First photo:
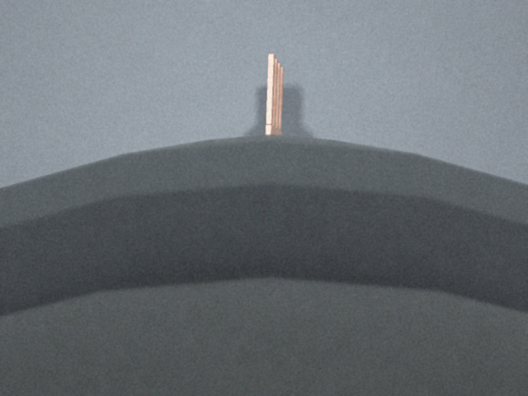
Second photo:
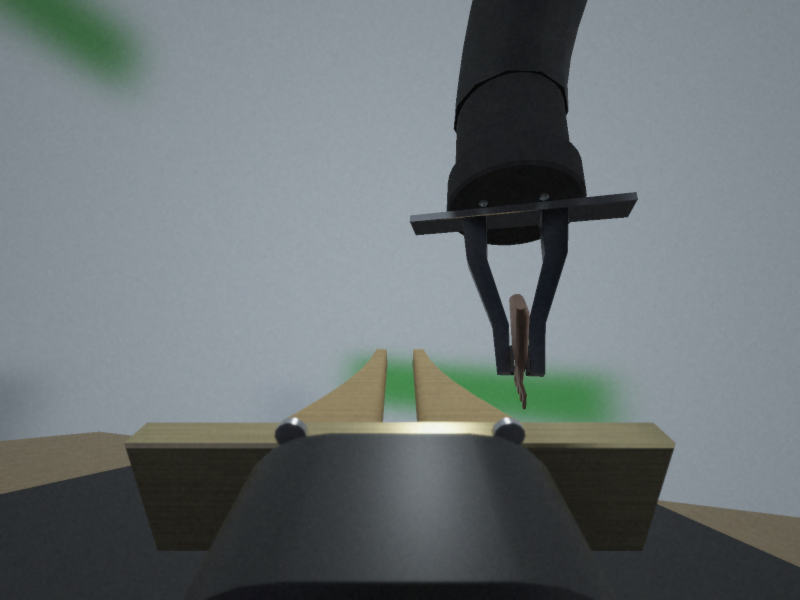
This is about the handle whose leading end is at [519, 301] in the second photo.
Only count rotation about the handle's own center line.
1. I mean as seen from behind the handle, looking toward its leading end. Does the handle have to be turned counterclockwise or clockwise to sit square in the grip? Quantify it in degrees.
15 deg counterclockwise
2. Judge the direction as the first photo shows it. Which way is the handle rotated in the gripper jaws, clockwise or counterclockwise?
Clockwise
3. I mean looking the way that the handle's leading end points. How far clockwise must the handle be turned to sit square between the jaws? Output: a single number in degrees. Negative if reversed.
-15
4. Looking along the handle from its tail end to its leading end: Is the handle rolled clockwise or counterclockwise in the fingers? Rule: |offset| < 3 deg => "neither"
Clockwise
